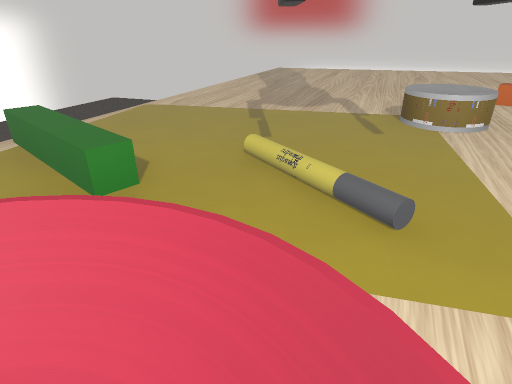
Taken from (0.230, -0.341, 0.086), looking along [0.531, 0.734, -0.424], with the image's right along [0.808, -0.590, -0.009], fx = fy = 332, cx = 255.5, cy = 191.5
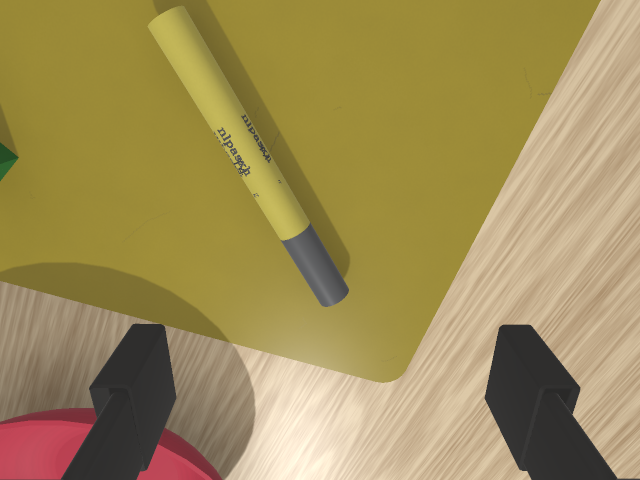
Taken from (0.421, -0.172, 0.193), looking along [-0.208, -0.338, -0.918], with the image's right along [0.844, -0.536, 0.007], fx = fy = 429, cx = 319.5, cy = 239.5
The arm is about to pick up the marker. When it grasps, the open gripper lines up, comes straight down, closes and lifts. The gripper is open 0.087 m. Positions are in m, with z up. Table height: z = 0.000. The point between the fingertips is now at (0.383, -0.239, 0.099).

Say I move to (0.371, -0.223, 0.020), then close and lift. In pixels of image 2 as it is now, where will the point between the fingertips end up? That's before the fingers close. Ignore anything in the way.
(283, 229)

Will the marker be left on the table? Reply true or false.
true
